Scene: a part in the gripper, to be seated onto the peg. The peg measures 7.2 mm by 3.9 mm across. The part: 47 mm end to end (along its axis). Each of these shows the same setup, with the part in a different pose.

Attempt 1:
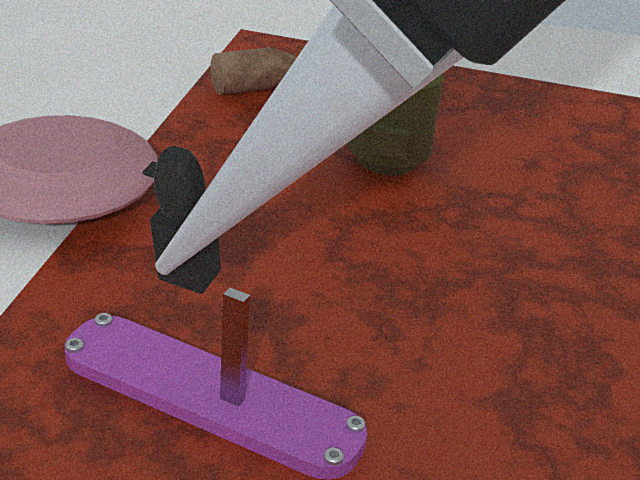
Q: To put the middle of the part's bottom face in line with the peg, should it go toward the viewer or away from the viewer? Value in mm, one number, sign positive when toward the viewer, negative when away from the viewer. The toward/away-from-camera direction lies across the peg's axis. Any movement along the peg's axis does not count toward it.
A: +8

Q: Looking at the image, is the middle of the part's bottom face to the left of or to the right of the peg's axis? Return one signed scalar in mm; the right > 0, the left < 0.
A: -14

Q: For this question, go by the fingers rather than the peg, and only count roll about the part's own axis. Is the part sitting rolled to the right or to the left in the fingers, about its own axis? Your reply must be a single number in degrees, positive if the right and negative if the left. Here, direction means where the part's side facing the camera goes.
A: 0

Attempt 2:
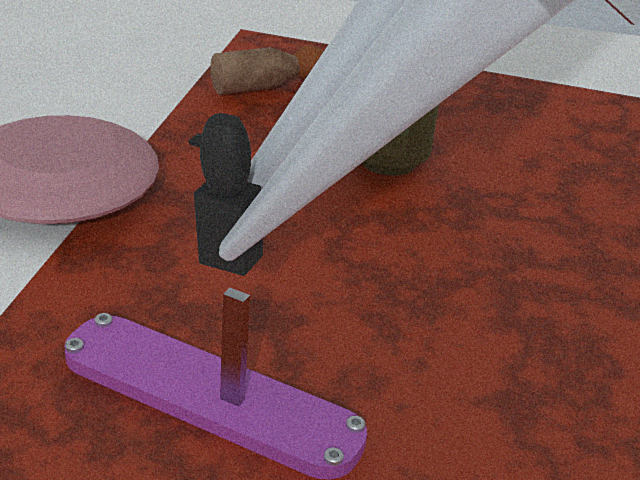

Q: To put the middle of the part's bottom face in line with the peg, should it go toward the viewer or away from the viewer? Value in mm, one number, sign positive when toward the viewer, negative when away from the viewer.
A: +4

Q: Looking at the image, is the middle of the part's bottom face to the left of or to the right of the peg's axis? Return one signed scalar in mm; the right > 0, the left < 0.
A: -2

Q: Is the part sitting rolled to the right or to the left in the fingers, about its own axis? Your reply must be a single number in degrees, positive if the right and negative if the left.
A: -27

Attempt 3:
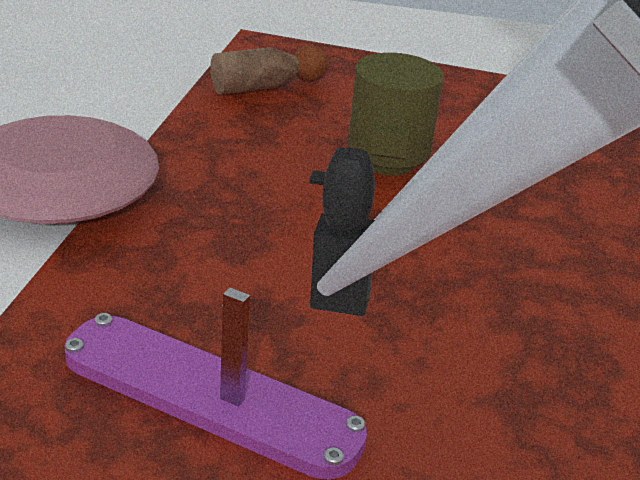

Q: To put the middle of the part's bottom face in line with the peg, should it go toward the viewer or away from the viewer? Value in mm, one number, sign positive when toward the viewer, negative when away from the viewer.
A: -14

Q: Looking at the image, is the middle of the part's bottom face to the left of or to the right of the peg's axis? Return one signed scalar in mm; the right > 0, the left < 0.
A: +31

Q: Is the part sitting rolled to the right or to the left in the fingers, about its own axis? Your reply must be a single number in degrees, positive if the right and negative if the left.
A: +16

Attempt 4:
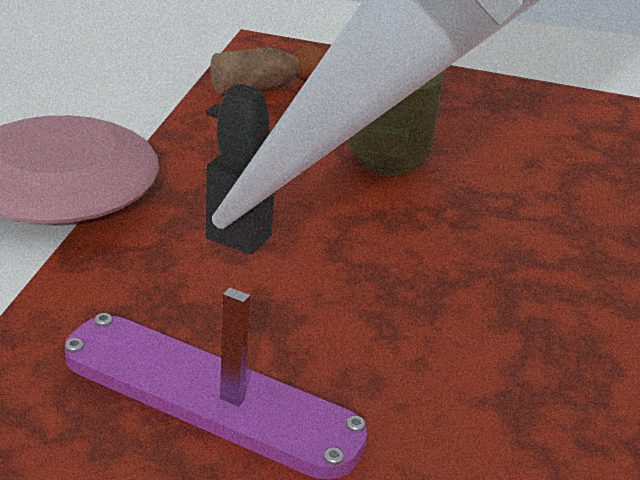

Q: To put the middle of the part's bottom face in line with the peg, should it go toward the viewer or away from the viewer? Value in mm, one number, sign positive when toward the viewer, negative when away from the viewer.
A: 0

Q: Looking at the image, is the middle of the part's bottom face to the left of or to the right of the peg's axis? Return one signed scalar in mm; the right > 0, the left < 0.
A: 0

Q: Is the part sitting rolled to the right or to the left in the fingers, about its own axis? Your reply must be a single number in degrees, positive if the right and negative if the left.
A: 0

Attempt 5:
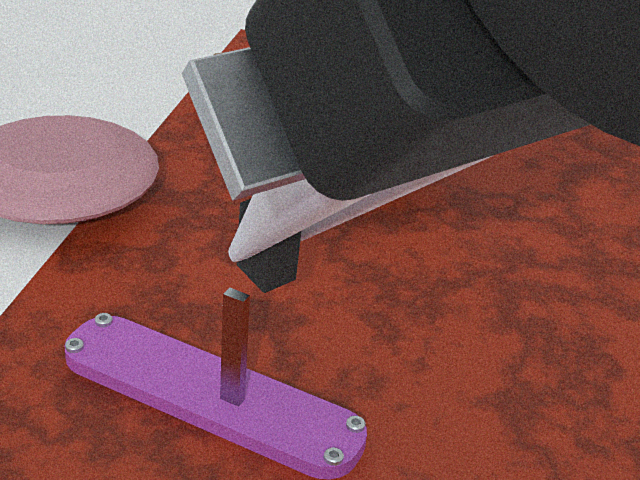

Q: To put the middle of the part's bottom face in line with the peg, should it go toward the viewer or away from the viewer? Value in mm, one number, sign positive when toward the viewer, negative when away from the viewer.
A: +9

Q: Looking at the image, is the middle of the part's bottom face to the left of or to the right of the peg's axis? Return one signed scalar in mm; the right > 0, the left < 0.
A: +9

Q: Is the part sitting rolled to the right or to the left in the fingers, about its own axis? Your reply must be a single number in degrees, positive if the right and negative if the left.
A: +5

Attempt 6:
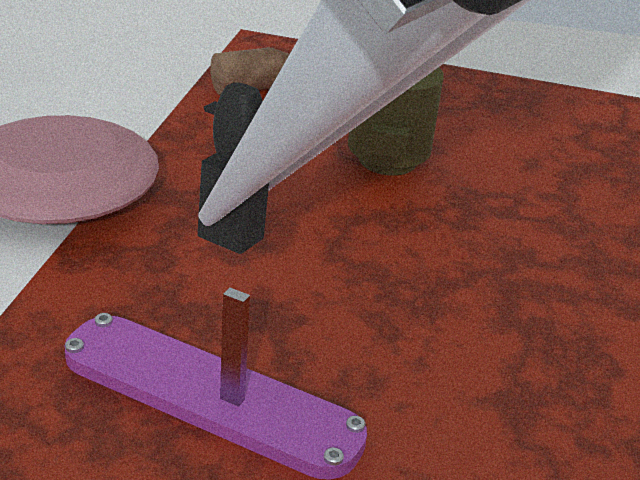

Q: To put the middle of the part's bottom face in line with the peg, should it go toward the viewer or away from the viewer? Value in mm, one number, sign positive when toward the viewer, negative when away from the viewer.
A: +1

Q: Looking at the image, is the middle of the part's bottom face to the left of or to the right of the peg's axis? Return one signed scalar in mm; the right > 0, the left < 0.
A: -2

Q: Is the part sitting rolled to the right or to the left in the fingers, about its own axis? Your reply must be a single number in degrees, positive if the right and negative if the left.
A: +6

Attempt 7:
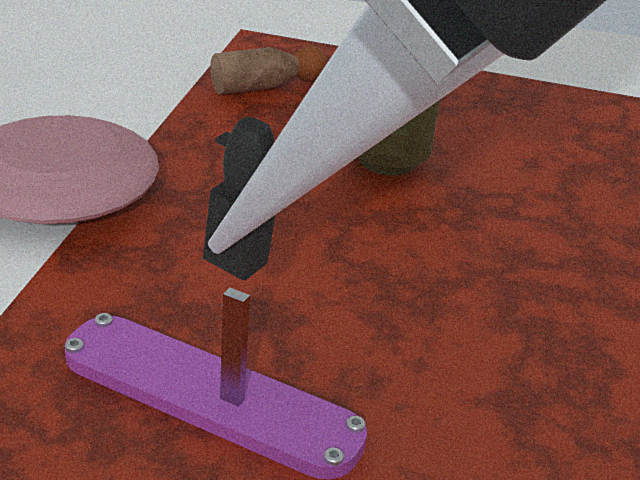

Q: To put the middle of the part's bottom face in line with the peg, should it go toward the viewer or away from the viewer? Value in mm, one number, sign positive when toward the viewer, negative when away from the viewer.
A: +1

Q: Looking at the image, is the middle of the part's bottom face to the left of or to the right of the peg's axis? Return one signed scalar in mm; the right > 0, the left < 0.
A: -1

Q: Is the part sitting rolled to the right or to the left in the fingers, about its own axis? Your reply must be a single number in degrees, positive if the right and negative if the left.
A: 0

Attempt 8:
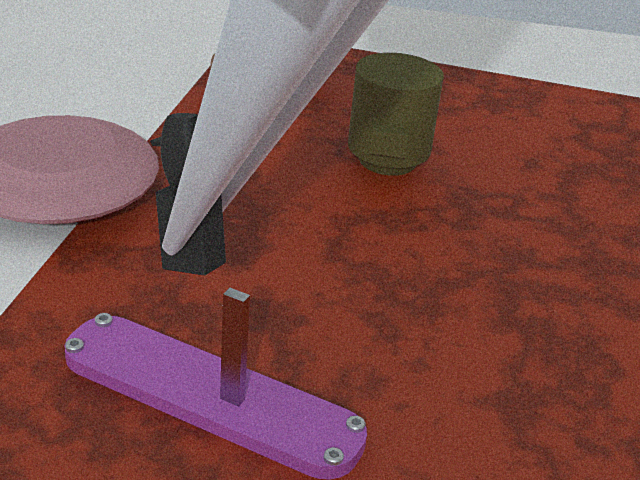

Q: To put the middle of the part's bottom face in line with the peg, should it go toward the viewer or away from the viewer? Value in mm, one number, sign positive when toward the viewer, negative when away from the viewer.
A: +8

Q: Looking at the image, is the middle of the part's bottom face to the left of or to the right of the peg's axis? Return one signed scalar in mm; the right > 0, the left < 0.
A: -13

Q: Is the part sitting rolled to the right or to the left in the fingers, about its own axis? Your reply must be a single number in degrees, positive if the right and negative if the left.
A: +1
